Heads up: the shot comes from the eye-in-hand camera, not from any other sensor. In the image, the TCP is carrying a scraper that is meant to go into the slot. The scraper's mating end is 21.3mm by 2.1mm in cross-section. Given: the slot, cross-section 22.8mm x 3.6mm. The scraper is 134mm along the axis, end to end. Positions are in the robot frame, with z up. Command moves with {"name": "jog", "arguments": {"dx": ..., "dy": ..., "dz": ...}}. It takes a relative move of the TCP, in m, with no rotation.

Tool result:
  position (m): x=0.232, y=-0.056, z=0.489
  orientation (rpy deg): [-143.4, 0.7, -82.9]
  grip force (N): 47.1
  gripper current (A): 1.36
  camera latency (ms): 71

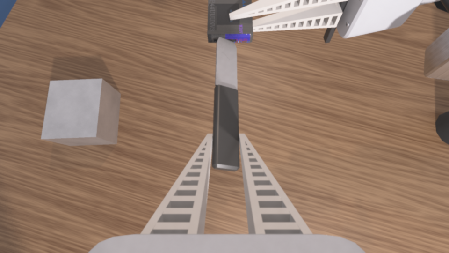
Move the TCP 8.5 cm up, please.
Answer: {"name": "jog", "arguments": {"dx": 0.000, "dy": 0.000, "dz": 0.085}}
